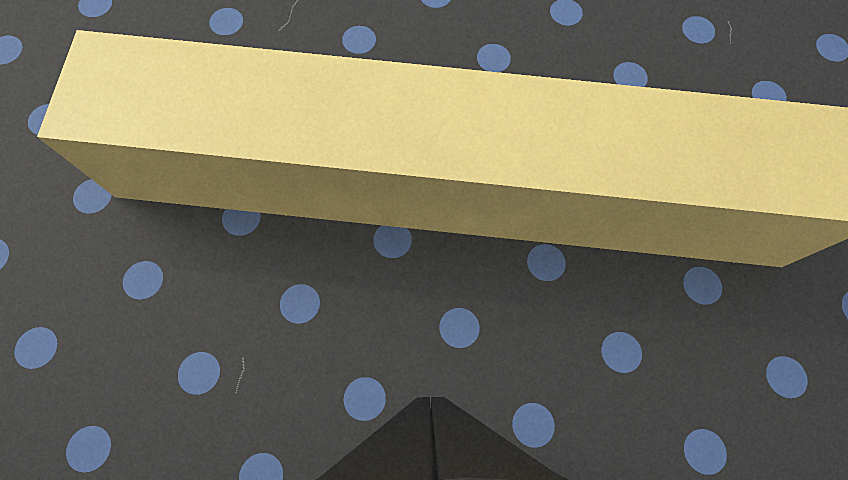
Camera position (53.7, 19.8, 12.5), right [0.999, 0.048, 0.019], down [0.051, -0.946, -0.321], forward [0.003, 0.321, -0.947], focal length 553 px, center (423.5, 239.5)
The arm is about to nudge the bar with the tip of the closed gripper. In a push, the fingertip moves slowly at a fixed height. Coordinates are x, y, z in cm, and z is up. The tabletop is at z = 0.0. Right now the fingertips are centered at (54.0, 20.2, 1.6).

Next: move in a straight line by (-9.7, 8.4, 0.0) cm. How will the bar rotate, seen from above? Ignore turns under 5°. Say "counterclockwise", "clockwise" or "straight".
clockwise

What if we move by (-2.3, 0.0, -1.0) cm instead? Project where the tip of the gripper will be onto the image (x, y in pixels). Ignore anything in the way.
(317, 402)

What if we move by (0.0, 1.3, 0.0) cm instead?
(433, 337)

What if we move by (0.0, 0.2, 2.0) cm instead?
(434, 390)
